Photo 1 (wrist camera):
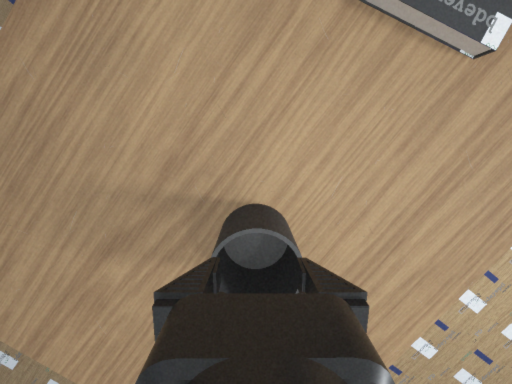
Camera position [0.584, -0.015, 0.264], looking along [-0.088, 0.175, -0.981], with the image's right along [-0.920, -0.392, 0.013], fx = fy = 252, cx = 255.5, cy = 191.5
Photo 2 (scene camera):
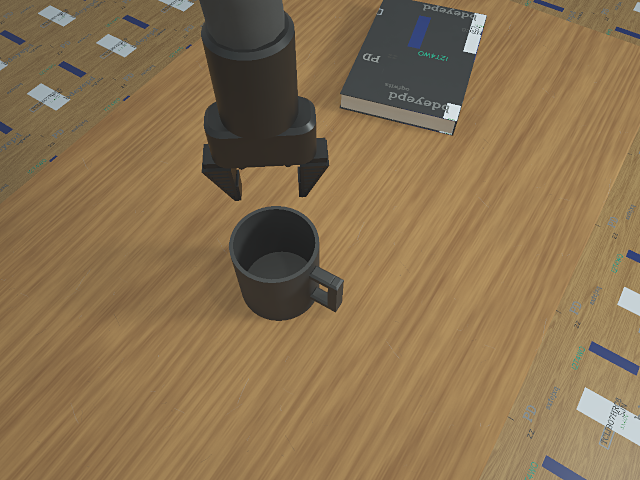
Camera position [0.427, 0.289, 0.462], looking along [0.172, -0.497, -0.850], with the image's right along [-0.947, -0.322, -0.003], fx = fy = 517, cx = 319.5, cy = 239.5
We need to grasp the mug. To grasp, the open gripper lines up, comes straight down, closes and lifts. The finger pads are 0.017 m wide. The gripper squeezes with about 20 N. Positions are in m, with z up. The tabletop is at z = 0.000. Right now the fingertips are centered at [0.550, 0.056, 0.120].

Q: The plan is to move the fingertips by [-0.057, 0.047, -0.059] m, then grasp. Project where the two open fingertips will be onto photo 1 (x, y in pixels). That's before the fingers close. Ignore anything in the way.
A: [268, 304] and [320, 304]

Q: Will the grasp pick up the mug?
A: No
